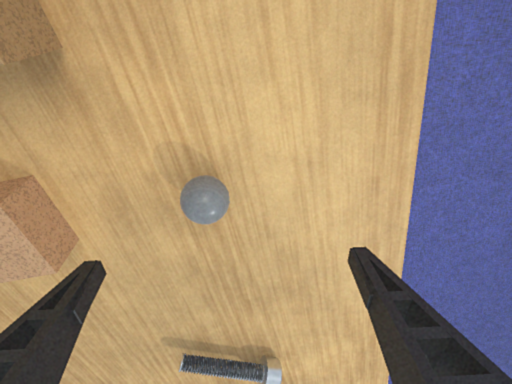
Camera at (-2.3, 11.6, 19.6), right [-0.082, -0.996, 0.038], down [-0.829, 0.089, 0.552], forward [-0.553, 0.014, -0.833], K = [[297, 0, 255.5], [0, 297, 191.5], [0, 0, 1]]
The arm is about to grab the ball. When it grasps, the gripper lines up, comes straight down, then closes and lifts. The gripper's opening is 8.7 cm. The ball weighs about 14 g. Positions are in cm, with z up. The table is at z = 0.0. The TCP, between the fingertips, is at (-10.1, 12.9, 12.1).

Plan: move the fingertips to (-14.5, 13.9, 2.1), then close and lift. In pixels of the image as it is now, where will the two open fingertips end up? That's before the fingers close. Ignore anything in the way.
(168, 204) and (289, 198)

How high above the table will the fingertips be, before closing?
2.1 cm

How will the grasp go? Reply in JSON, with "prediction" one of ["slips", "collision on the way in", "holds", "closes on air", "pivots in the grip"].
{"prediction": "holds"}

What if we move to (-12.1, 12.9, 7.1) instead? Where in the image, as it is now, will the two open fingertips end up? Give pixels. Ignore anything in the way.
(154, 220) and (317, 212)

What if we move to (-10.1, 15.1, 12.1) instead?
(44, 271) and (288, 259)
